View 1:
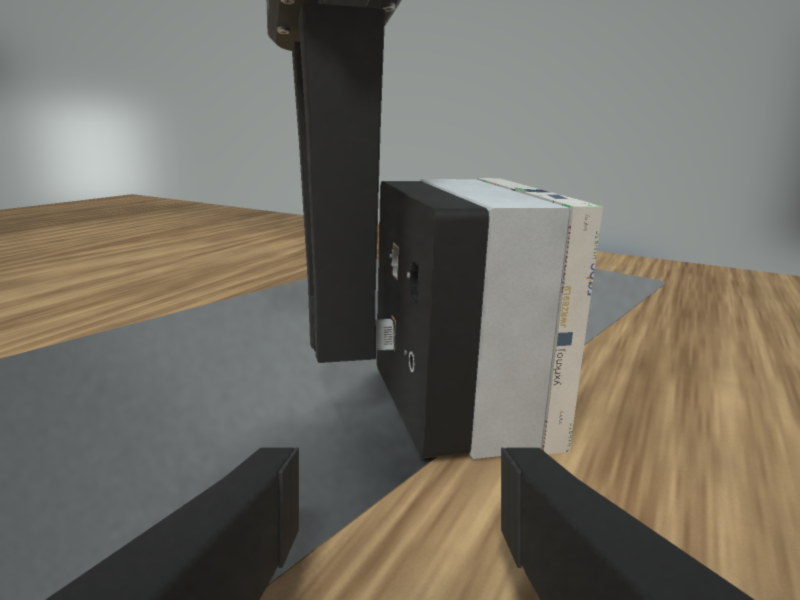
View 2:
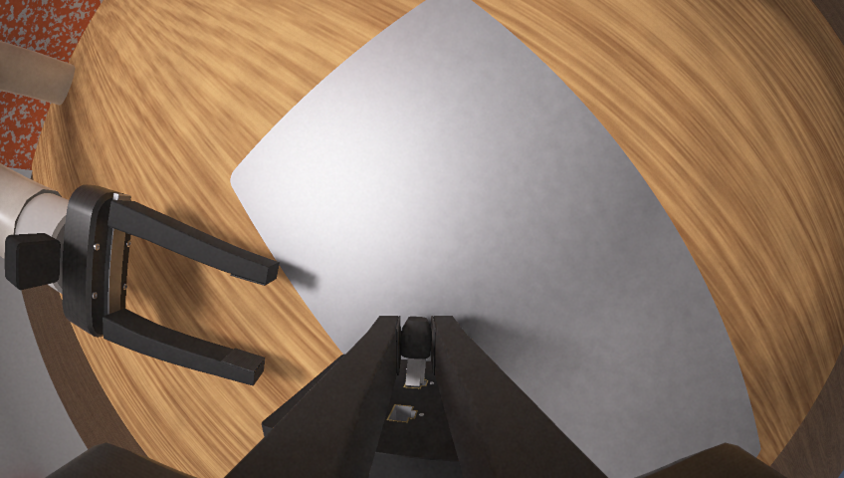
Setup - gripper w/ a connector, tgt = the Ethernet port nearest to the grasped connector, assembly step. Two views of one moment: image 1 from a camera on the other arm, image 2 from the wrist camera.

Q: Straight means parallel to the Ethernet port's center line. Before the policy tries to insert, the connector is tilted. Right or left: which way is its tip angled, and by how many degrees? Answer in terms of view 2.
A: Left, 4.5 degrees
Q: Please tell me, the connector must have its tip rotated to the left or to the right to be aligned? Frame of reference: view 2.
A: To the right.
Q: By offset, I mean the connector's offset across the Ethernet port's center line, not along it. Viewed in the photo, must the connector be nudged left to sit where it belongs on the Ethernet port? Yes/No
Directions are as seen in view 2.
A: No
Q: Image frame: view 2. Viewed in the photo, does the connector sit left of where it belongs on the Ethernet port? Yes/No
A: Yes
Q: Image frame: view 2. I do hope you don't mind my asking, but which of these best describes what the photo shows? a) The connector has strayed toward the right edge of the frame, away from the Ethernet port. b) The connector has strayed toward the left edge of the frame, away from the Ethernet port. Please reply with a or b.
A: b
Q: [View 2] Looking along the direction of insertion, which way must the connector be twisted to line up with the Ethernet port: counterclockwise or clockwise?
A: clockwise
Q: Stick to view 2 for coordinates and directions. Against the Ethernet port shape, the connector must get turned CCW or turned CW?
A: CW
